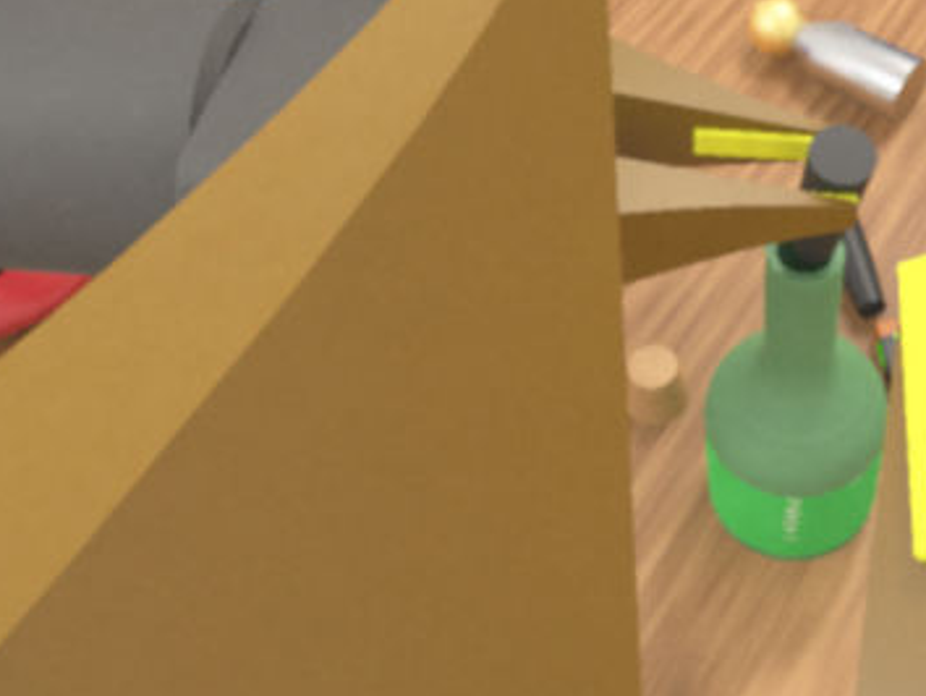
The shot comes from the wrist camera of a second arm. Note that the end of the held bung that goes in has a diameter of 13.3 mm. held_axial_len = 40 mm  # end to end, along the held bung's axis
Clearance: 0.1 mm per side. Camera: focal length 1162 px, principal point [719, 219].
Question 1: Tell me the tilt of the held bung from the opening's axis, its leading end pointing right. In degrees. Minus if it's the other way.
-7

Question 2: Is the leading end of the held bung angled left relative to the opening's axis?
yes

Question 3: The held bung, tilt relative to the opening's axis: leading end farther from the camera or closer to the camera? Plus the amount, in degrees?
farther, 11°

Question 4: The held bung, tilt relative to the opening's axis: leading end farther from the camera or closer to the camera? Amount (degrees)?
farther, 11°

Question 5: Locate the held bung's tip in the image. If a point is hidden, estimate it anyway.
[813, 243]

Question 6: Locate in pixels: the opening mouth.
[804, 250]

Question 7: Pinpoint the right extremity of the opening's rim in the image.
[834, 252]

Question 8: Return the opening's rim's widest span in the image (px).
58 px

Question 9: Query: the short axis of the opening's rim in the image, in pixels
46 px

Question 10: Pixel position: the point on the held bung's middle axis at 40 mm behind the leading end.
[842, 154]

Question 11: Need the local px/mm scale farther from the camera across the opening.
3.4

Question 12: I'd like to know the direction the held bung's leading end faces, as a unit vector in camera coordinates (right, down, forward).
[-0.07, 0.46, 0.88]

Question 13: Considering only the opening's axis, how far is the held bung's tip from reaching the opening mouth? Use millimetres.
2.5 mm

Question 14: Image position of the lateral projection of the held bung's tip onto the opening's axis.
[805, 244]
